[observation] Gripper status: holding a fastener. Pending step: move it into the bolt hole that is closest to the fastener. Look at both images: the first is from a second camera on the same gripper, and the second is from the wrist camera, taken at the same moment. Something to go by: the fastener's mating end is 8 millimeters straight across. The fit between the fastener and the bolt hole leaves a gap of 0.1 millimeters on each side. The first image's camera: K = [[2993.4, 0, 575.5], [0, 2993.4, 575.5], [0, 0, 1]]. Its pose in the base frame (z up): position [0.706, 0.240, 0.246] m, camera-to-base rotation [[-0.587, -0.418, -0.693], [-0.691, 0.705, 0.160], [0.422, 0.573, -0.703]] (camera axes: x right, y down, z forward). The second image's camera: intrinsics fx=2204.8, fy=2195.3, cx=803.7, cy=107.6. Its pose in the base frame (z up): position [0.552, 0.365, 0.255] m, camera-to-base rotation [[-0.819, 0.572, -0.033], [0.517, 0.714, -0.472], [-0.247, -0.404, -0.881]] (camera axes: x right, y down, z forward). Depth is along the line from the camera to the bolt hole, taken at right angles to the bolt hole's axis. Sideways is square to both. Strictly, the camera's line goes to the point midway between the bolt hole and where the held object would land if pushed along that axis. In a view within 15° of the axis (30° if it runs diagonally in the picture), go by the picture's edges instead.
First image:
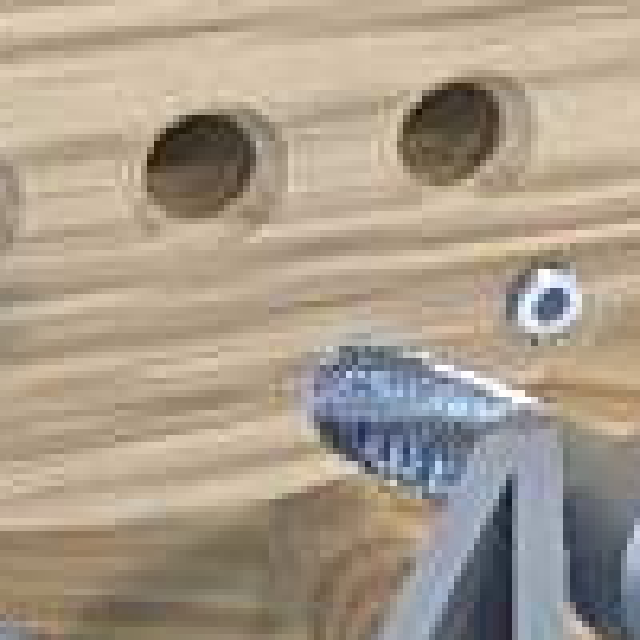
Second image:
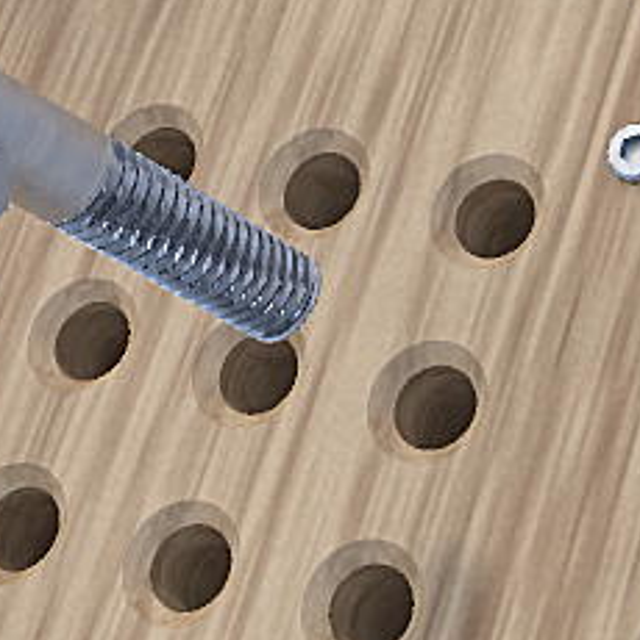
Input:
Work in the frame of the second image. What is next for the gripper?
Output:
Swing the fastener's tail end 19° right and 8° down in the image, pivoting on its leading end. Then push it straight in.
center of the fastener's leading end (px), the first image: [362, 397]
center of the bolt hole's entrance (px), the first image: [208, 179]
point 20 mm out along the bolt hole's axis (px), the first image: [313, 329]
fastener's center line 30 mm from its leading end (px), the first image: [597, 506]
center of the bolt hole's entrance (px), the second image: [427, 401]
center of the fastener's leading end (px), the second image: [287, 300]
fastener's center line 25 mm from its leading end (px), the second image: [42, 158]
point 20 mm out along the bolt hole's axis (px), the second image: [332, 333]
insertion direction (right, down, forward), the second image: [0.25, 0.40, 0.88]
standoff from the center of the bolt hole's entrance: 28.2 mm
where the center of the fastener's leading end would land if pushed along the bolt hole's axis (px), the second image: [427, 400]
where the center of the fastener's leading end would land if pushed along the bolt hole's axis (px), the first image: [209, 179]
